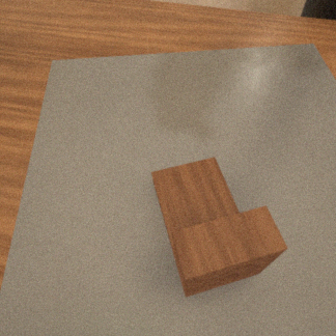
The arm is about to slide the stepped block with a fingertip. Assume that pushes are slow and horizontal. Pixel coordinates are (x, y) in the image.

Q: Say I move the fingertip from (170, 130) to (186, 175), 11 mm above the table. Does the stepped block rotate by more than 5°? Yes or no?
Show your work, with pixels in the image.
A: In the image, it goes mostly down.
The center of mass is at (209, 232). Projected to the push's height, it's at (208, 236).
The push's line passes through the center of mass.
Pushing down, through the center of mass, slides it with almost no turn.
Answer: No
